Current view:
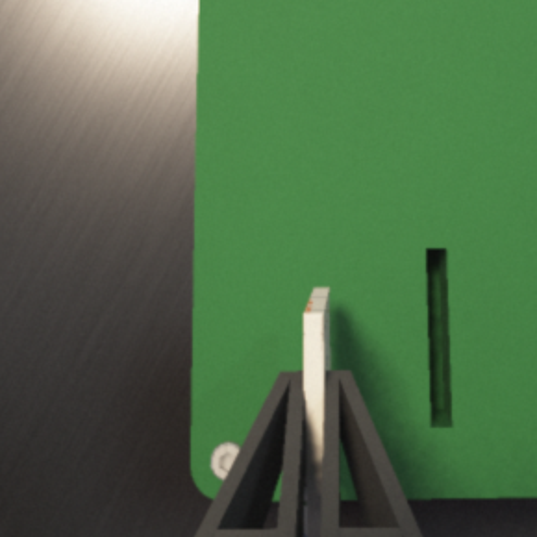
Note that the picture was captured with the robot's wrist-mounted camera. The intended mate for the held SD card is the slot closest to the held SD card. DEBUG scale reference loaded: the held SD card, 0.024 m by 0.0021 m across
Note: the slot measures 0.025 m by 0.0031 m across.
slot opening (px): (438, 336)
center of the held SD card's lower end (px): (322, 379)
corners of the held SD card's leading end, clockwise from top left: (314, 287), (329, 287), (331, 474), (315, 474)
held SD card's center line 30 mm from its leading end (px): (314, 429)
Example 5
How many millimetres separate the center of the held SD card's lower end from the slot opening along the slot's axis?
Can't tell exactly from nearly end-on: roughly 8 to 24 mm. A look from the side would help.
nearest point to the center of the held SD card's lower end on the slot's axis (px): (445, 346)
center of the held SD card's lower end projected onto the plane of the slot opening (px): (324, 367)
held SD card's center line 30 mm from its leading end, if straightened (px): (316, 429)
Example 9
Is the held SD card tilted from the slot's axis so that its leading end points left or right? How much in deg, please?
0°
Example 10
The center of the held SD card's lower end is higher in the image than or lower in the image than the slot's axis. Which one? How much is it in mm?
lower, 4.2 mm
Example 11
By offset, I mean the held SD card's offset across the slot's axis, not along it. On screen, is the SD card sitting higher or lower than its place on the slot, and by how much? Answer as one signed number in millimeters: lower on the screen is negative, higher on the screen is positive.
-4.2 mm
